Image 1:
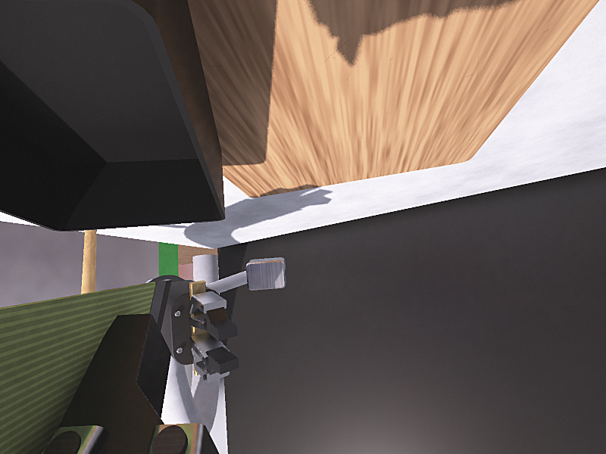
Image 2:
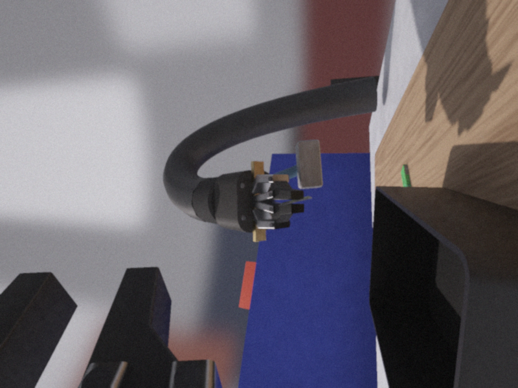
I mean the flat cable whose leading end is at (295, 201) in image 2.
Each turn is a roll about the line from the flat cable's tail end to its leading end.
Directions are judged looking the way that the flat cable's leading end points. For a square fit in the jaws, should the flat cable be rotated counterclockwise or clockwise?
counterclockwise
